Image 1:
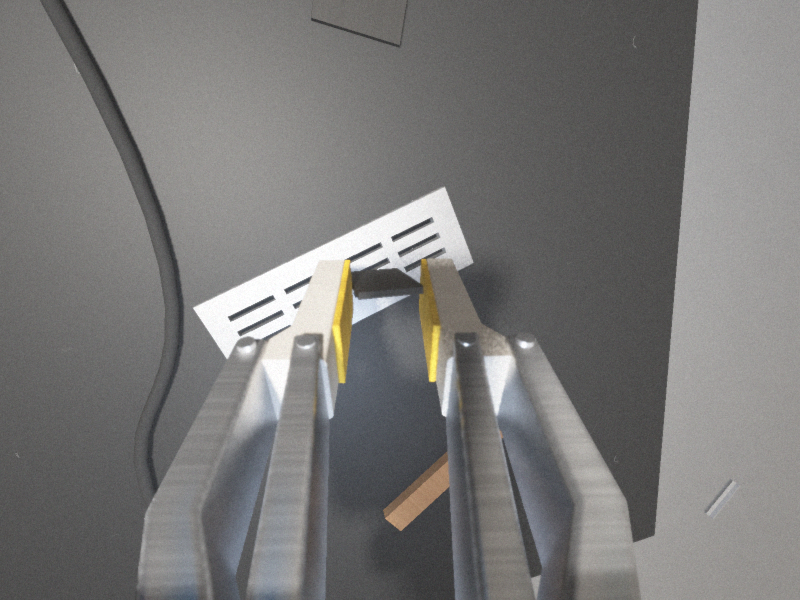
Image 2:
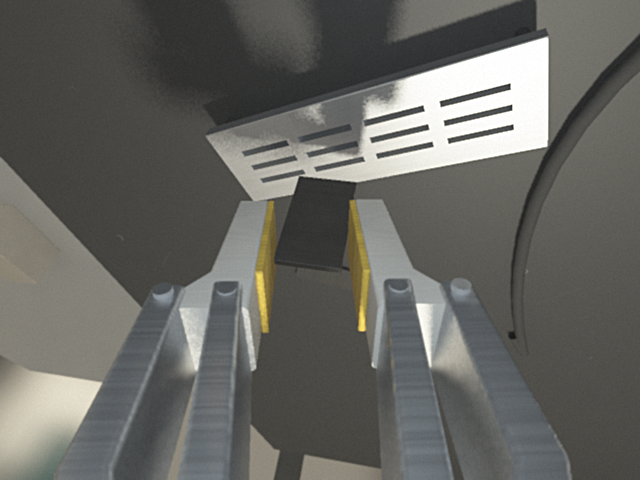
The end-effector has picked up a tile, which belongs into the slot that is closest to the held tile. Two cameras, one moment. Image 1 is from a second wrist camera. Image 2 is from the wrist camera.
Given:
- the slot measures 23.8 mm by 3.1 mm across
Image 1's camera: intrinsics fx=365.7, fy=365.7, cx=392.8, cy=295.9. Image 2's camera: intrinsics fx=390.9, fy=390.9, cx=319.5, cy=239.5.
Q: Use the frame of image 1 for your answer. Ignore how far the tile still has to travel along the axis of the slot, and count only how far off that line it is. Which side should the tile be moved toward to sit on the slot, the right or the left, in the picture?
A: right
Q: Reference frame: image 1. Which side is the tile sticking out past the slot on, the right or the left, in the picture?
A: left
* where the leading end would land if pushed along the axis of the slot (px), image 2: [334, 152]
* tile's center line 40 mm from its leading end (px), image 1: [390, 291]
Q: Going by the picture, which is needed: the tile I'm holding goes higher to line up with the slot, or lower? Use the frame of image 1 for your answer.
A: lower
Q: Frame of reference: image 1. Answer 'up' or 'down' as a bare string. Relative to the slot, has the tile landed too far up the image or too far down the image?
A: up
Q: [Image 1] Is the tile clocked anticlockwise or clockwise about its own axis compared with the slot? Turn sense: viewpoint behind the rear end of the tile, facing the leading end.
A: clockwise
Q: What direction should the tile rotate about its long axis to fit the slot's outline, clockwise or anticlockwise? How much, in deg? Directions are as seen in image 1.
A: anticlockwise, 22.0°
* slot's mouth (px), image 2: [331, 149]
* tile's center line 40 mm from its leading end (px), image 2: [308, 260]
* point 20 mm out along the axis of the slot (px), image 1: [375, 277]
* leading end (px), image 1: [371, 272]
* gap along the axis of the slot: 17.7 mm
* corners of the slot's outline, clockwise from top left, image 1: [345, 277], [387, 257], [390, 262], [348, 283]
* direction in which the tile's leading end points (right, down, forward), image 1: [-0.22, -0.23, 0.95]
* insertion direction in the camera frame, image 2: [0.18, -0.78, 0.60]
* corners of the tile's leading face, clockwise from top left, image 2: [299, 175], [356, 181], [356, 186], [299, 180]
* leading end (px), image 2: [327, 181]
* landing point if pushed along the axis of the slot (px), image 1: [365, 266]
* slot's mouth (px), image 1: [368, 270]
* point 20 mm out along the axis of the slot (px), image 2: [323, 181]
